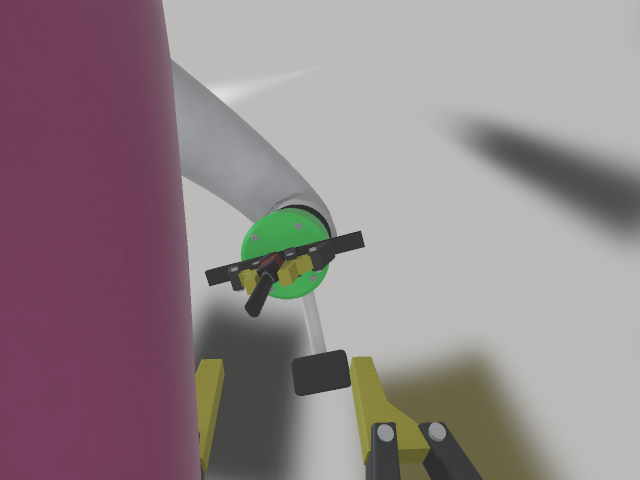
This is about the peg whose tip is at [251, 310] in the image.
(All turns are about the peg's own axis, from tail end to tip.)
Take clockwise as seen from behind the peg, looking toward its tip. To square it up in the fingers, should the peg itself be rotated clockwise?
no
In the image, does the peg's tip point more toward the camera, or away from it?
toward
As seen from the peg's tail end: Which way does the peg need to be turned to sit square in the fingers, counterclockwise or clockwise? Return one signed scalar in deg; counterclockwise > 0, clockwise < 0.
+17
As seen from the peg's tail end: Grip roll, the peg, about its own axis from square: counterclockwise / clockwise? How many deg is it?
clockwise, 17 degrees
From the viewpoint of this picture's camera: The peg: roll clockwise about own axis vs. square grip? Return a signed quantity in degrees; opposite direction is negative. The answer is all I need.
-17
